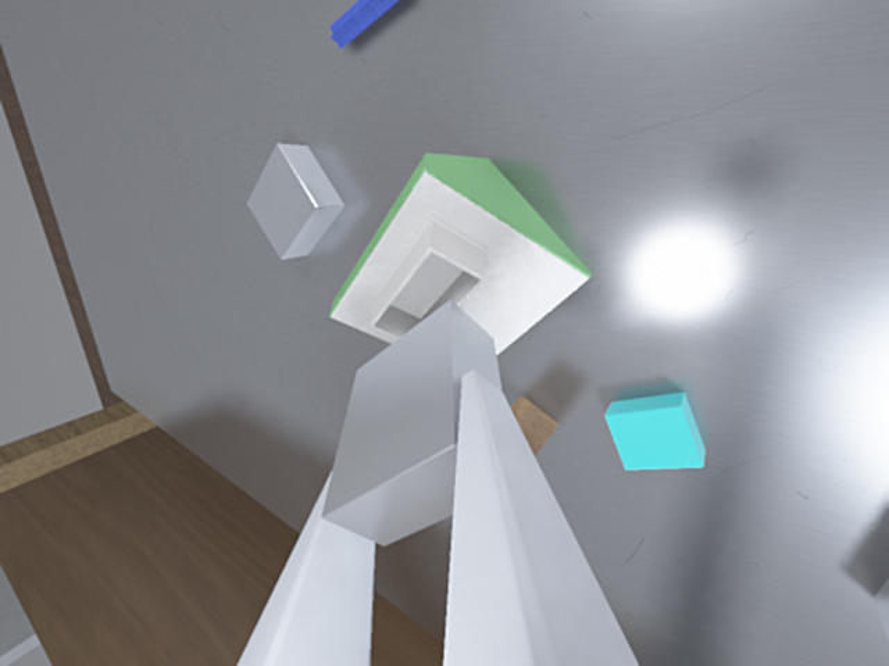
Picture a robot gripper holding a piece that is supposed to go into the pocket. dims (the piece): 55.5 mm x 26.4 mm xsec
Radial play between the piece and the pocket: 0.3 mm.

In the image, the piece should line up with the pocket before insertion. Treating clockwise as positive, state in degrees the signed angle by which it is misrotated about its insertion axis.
+14°

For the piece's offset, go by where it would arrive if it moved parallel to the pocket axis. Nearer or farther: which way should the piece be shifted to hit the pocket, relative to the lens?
Farther

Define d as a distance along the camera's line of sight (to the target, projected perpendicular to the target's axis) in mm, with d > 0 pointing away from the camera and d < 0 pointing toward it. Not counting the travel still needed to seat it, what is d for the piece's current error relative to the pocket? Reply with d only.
-3

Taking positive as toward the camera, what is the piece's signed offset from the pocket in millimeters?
+3 mm

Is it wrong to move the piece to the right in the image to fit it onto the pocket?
Yes

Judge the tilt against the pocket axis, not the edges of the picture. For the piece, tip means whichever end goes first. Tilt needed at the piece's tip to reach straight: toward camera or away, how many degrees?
Toward, 8°

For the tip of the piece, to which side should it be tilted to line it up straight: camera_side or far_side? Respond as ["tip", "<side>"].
["tip", "camera_side"]

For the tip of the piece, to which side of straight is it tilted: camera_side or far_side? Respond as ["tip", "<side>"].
["tip", "far_side"]
